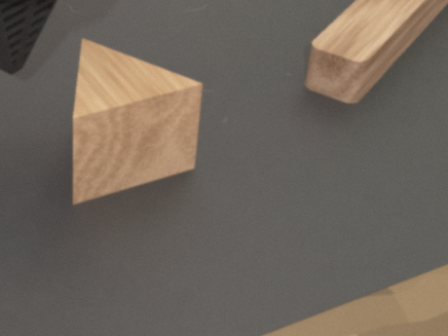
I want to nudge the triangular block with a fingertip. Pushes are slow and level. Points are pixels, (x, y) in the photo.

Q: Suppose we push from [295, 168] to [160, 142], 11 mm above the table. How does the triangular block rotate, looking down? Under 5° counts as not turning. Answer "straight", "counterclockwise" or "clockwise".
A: counterclockwise
